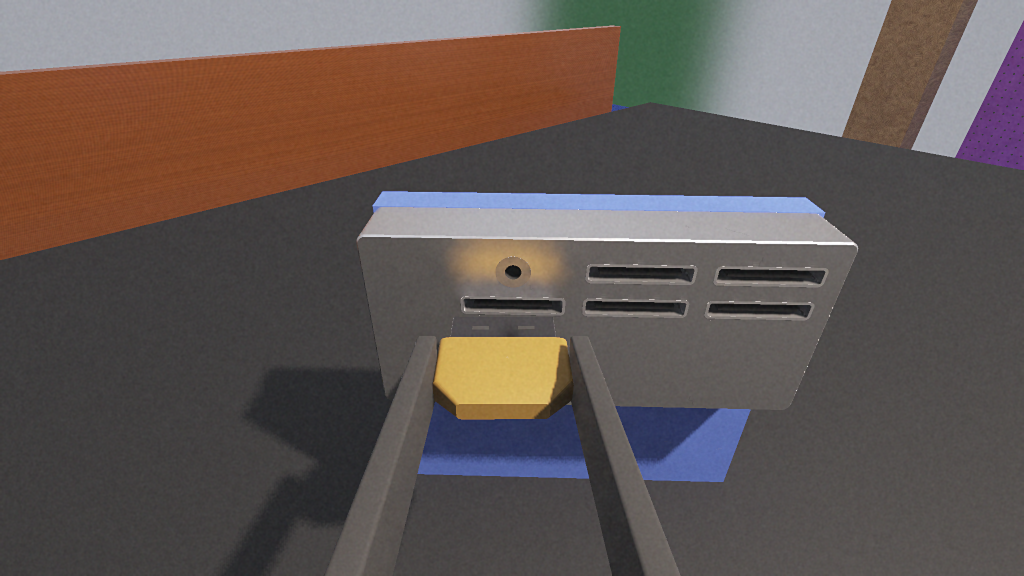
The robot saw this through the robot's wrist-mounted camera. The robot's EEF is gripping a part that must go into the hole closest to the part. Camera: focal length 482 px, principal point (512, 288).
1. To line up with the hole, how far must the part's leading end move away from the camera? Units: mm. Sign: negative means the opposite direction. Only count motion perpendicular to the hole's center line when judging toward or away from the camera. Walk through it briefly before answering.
Leading end at (503, 322), hole at (512, 305)
Gap along the axis ≈ 4.7 mm
Pushed straight in, it lands at (504, 312)
Its miss has a component of 7.2 px further from the camera
Scale that way ≈ 2.86 px/mm
Offset = 7.2 / 2.86 = 2.5 mm
Answer: -2.5
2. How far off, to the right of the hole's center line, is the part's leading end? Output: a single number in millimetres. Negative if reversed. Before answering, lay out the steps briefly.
Leading end at (503, 322), hole at (512, 305)
Gap along the axis ≈ 4.7 mm
Pushed straight in, it lands at (504, 312)
Its miss has a component of 8.4 px to the left
Scale that way ≈ 3.48 px/mm
Offset = 8.4 / 3.48 = 2.4 mm
Answer: -2.4
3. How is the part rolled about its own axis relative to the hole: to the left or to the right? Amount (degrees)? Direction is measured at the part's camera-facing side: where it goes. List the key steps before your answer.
Across its leading end, its midline runs from (453, 322) to (553, 322)
Matched to the hole, that would run from (453, 322) to (553, 322)
So it's rolled about 0°
Answer: 0°
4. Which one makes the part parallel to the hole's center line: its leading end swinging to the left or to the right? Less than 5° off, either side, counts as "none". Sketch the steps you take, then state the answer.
Leading end at (503, 322)
30 mm back along its center line: (503, 402)
If it were straight, that would be at (497, 400)
The difference has a component of 5.4 px to the right
At about 4.38 px/mm, that's 5.4 / 4.38 = 1.2 mm
Its rear end leans asin(1.2 / 30) = 2° that way, so its leading end points to the left
Answer: none
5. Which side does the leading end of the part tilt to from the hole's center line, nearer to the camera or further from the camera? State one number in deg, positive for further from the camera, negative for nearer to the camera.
-1
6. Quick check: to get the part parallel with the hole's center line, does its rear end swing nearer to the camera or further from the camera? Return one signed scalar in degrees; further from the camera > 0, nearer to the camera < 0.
-1
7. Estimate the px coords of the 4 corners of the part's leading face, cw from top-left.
(453, 316), (553, 316), (552, 328), (453, 328)
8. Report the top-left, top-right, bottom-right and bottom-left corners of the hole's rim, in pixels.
(463, 298), (562, 300), (561, 313), (464, 311)
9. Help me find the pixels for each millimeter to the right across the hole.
3.5
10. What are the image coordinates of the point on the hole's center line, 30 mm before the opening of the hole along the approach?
(509, 378)
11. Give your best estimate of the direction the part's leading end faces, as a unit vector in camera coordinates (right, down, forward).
[-0.01, -0.55, 0.83]
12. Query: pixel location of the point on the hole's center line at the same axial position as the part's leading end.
(512, 315)
